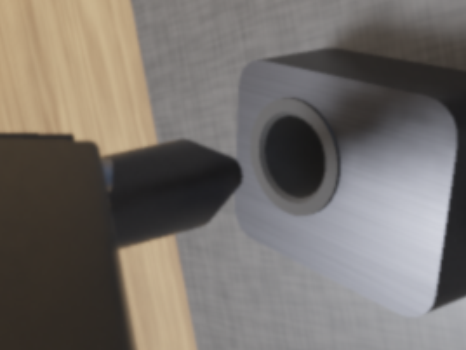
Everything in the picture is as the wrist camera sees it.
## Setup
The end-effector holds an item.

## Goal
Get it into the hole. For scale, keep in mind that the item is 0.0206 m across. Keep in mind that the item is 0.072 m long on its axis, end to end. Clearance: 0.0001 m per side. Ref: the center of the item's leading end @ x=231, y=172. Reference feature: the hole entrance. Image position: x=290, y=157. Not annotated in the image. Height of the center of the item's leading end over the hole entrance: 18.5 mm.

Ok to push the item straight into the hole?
Yes. It's lined up and straight, so slide it straight in.
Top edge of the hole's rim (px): x=280, y=116
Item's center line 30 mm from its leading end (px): x=124, y=199
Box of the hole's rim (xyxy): [261, 115, 322, 199]
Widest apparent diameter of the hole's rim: 85 px
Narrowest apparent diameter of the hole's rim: 59 px
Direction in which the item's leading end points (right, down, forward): [0.88, -0.21, 0.43]
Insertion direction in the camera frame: [0.88, -0.21, 0.43]
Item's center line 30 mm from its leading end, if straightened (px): x=124, y=199
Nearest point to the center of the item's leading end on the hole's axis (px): x=231, y=172
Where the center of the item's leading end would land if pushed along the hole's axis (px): x=290, y=157
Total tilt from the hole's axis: 0°
